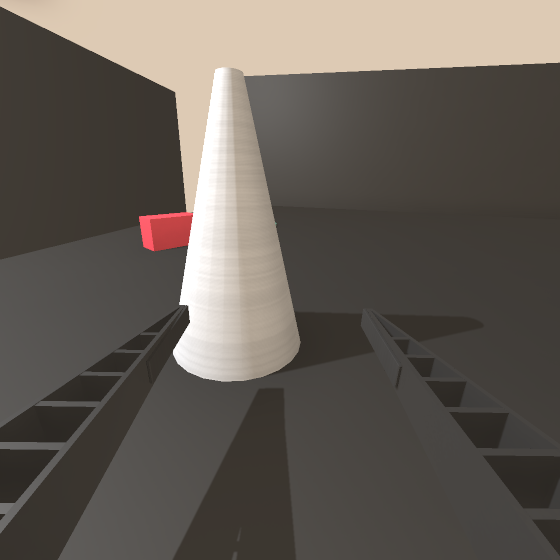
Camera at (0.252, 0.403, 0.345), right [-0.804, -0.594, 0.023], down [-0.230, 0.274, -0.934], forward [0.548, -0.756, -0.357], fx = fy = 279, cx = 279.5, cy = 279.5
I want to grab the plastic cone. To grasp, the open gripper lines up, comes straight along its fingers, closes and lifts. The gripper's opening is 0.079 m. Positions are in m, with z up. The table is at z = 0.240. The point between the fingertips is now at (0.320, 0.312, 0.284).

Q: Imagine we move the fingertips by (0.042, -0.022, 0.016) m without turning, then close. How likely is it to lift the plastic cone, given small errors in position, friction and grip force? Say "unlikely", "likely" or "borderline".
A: borderline
